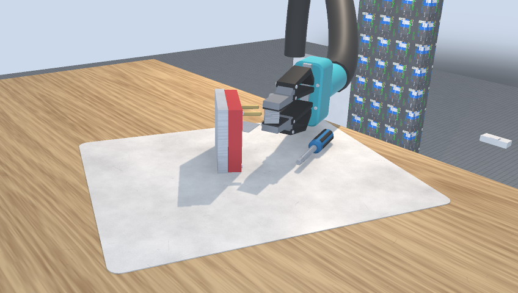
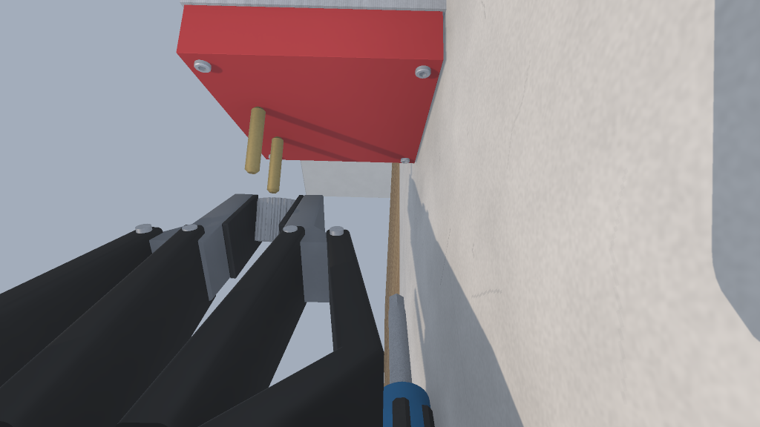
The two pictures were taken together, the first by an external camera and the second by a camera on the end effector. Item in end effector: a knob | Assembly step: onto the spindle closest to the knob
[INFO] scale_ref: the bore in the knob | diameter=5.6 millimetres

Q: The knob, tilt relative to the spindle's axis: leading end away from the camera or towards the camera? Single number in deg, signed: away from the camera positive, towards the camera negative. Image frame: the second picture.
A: -5
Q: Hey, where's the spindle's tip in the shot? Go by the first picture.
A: (261, 113)
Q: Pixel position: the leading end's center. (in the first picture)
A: (264, 116)
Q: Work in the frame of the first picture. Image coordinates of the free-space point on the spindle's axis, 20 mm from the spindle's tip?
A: (277, 113)
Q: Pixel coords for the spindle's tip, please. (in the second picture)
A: (272, 192)
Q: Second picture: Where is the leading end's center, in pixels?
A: (279, 200)
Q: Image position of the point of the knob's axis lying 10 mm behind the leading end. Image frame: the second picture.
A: (277, 223)
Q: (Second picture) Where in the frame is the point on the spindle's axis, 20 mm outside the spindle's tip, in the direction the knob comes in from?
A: (268, 236)
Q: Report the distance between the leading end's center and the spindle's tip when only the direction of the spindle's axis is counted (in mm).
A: 3.8
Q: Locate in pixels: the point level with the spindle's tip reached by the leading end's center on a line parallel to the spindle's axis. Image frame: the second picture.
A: (280, 192)
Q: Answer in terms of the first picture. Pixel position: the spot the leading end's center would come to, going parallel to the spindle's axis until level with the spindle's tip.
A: (261, 116)
